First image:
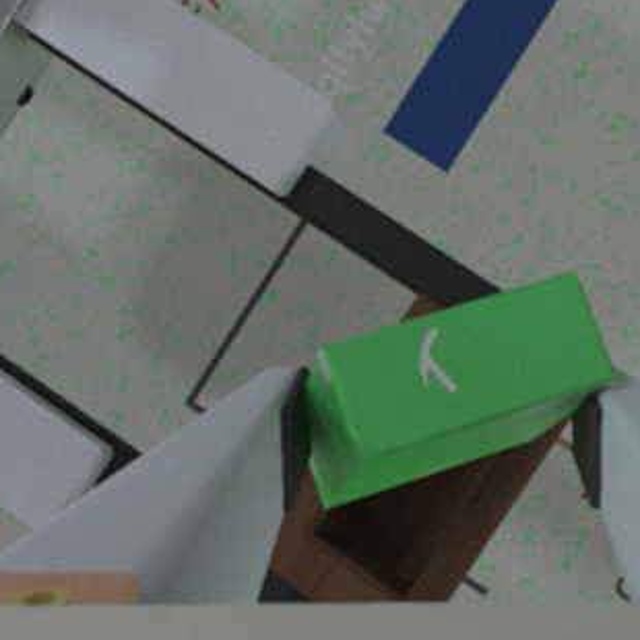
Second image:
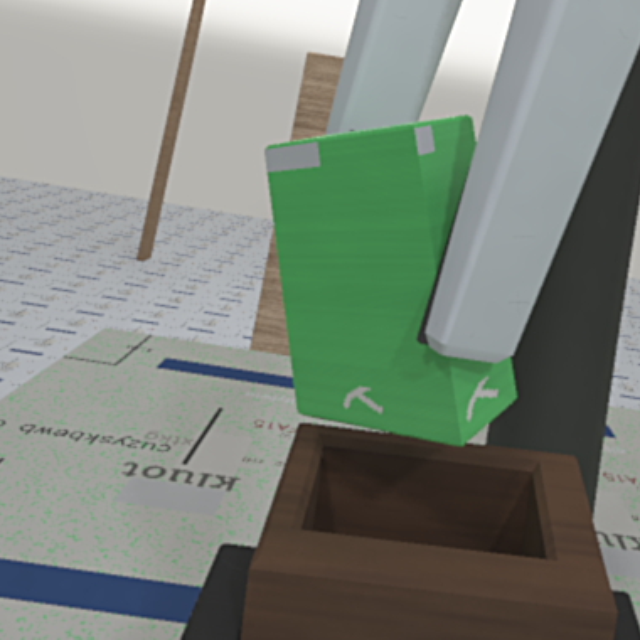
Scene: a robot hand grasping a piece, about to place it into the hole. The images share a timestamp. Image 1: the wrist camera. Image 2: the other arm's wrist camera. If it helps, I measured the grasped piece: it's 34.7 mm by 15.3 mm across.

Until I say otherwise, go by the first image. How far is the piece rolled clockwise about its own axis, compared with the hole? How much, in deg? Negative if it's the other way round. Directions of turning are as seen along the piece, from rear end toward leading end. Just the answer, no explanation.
36
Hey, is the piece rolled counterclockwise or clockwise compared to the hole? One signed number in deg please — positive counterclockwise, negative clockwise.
-36
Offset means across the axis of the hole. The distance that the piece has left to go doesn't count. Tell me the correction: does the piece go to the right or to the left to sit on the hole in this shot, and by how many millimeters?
To the left, 1.2 millimeters
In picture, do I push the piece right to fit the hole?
No
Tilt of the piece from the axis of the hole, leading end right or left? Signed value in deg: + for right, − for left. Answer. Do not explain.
-18
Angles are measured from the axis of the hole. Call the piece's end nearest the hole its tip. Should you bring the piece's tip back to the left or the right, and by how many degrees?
The right, 18°
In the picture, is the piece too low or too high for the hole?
It's too high in the picture.
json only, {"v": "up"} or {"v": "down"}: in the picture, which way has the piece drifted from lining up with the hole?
{"v": "up"}
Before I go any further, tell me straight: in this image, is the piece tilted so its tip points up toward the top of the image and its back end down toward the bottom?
No
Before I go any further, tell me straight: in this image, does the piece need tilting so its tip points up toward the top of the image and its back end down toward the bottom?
Yes
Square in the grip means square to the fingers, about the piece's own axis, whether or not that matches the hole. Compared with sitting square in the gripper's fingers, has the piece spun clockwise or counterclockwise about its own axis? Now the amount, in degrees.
Counterclockwise, 19 degrees
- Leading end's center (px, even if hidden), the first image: (413, 428)
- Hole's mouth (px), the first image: (420, 470)
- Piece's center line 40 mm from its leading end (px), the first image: (463, 373)
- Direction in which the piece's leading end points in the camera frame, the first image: [-0.16, 0.23, 0.96]
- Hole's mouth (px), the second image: (427, 491)
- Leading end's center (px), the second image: (404, 409)
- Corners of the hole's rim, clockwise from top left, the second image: (324, 438), (533, 464), (548, 552), (301, 522)
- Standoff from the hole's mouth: 15.7 mm
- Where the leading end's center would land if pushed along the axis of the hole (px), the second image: (391, 498)
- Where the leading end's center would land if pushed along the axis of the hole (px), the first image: (427, 433)
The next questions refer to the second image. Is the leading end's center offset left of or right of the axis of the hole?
Left
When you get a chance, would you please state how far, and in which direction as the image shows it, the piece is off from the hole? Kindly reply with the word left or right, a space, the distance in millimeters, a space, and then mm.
left 5.8 mm
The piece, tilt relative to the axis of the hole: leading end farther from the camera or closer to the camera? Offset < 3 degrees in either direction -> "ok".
Closer
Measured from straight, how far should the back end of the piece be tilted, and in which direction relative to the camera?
10°, toward the camera
